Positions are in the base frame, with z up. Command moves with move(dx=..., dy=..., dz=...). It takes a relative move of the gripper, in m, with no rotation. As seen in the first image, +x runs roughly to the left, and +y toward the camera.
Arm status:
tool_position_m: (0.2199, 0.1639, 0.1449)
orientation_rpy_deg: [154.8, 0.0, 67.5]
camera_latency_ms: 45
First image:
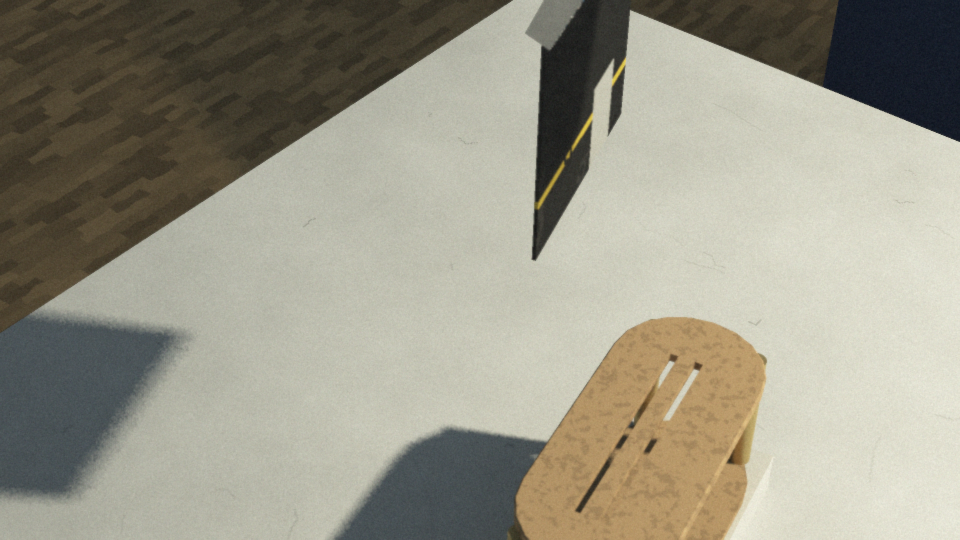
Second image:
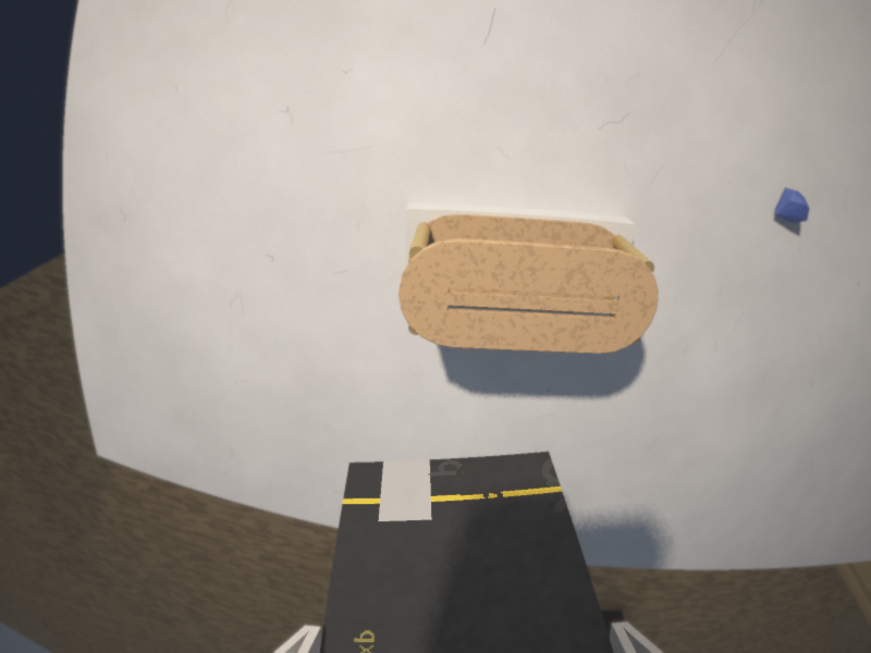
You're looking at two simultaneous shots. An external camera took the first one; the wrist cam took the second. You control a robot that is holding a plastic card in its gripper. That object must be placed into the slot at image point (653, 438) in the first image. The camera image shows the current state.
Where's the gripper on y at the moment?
0.1639 m

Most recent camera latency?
45 ms

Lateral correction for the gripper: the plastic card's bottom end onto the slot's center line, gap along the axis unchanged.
move(dx=-0.0173, dy=0.0367, dz=0.0000)

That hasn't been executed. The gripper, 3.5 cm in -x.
move(dx=-0.0350, dy=0.0000, dz=0.0000)
